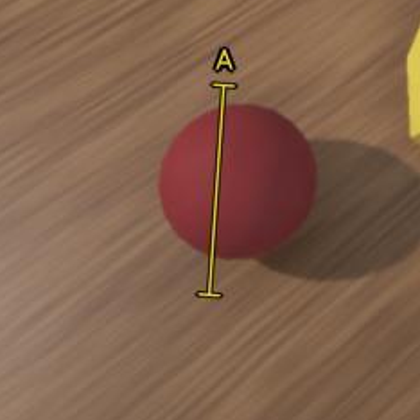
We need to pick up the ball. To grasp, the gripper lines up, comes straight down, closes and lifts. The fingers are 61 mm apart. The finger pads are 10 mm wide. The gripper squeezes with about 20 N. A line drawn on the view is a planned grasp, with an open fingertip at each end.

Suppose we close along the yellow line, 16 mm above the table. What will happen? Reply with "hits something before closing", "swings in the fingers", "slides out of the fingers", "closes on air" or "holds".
holds
